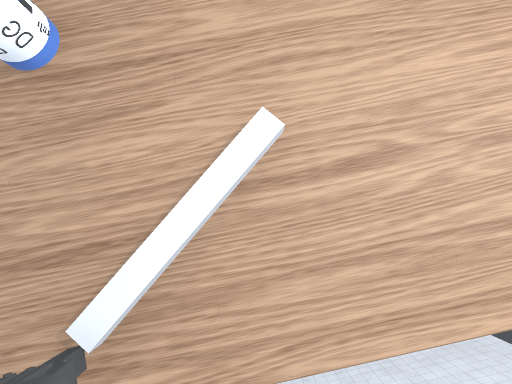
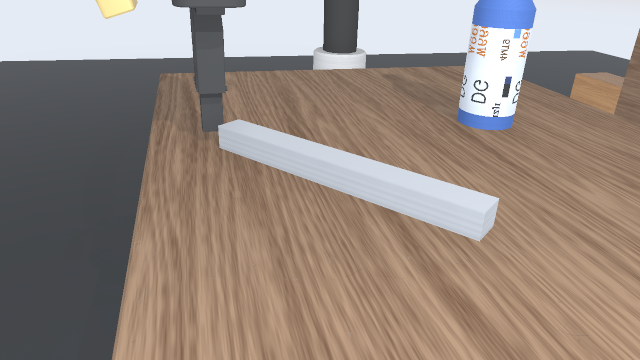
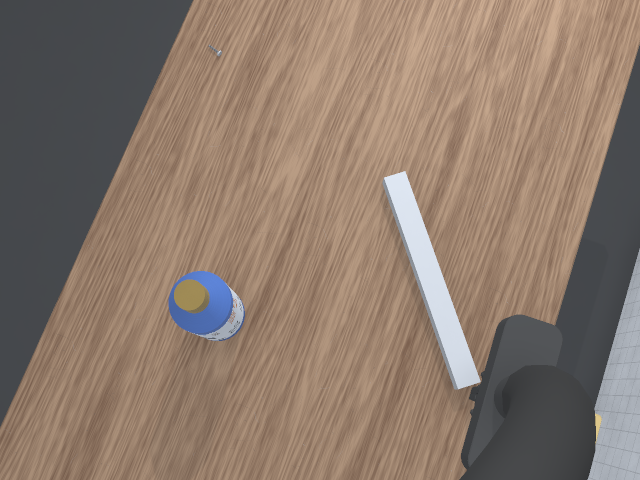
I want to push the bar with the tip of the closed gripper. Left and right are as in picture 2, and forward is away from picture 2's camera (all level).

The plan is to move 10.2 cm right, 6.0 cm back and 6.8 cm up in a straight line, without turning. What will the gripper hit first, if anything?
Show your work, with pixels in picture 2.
Path of the gripper's tip: (212, 129) to (322, 76)
Height above the table: 1.4 cm to 8.2 cm
After 0.4 cm, a finger hits the bar at (226, 123).
Answer: The bar
